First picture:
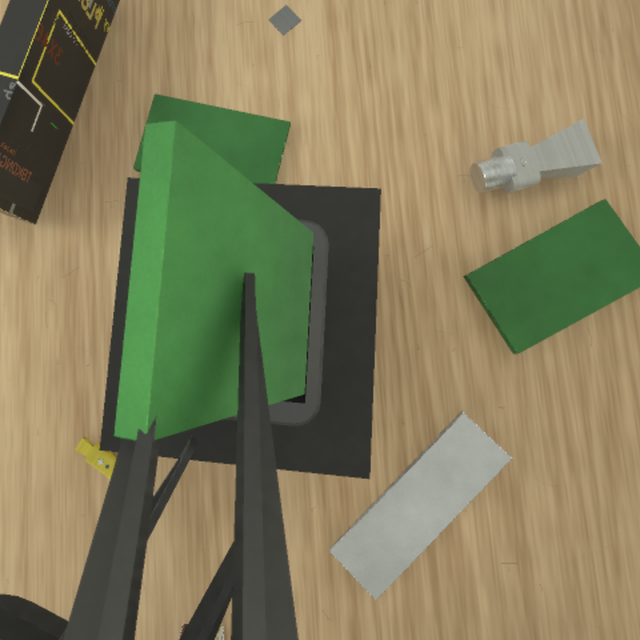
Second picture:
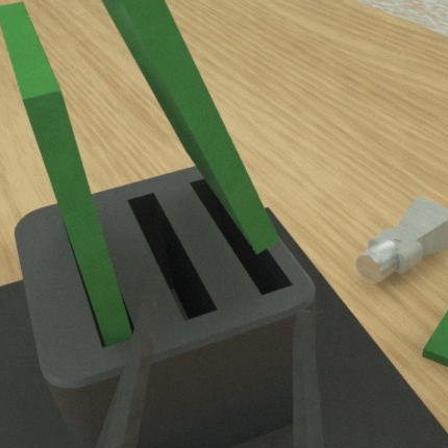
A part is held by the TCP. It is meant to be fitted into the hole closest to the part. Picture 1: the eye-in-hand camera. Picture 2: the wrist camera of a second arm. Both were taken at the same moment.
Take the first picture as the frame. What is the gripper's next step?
Swing the part's tail end 18 degrees right, pivoting on its tip. Move the part 3.6 mm down in the image. Then slide it straight in.
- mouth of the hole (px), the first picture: [298, 322]
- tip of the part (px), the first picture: [300, 311]
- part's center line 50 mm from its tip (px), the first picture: [248, 299]
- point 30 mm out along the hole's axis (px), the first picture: [301, 320]
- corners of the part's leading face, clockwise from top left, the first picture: [295, 233], [313, 233], [304, 394], [286, 391]
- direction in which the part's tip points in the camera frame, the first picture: [0.41, 0.15, 0.90]
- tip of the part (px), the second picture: [227, 191]
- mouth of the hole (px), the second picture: [235, 228]
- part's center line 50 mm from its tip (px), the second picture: [139, 23]
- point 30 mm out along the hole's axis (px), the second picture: [224, 130]
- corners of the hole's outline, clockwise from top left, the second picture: [189, 182], [214, 175], [293, 285], [261, 295]
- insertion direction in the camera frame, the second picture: [0.08, 0.73, 0.68]
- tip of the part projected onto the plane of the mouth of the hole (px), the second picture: [231, 221]
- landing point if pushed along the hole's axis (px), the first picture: [299, 312]
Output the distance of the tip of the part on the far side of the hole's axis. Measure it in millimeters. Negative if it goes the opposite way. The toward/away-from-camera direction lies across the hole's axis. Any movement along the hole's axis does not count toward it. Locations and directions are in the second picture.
3.5
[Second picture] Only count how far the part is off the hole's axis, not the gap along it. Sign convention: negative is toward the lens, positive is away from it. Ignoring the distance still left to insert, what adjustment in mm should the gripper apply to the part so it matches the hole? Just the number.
-3.5
